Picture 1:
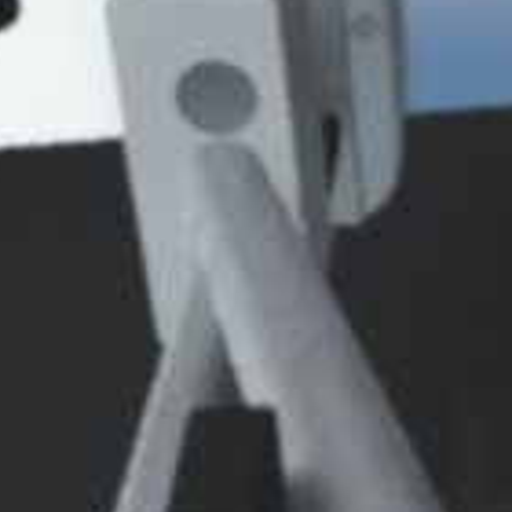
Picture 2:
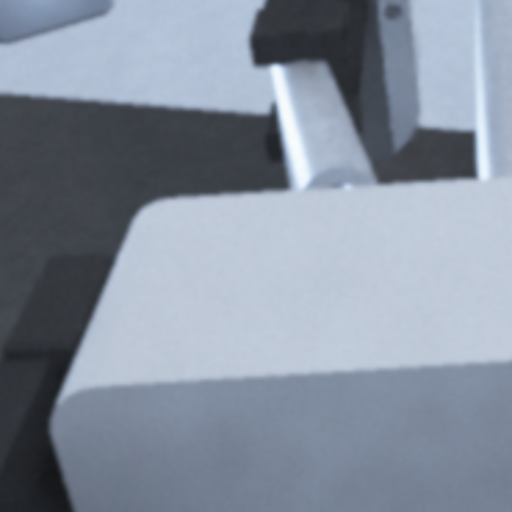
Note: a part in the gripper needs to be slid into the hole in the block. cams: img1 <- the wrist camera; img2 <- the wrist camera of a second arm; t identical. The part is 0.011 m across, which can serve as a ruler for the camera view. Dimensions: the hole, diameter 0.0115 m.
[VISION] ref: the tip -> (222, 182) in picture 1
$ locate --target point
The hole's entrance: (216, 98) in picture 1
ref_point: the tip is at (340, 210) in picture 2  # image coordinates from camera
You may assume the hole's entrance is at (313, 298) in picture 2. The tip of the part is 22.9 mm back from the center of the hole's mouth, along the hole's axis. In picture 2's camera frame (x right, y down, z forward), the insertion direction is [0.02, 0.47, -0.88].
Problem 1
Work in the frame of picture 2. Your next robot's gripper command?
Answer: Swing the part's rear end 6.7° to the right and 18.8° toward the viewer, pivoting on its tip. Move the part 1.3 mm to the left and 3.8 mm toward the viewer. Then slide it straight in.
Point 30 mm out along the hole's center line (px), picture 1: (180, 210)
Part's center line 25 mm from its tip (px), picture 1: (249, 245)
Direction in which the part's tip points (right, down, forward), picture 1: [-0.24, -0.28, 0.93]
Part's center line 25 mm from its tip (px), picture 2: (326, 163)
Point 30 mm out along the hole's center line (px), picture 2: (339, 153)
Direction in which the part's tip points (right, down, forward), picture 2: [0.19, 0.18, -0.96]
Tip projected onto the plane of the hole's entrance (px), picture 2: (321, 328)
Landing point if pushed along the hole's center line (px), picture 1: (246, 99)
